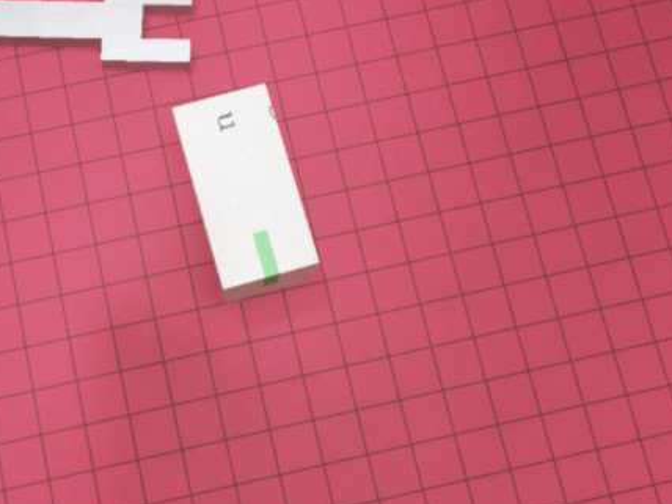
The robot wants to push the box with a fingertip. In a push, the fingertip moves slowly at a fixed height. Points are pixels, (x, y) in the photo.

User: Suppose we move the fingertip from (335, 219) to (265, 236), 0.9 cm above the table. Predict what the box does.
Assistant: It slides, and turns clockwise by about 25° (seen from above).
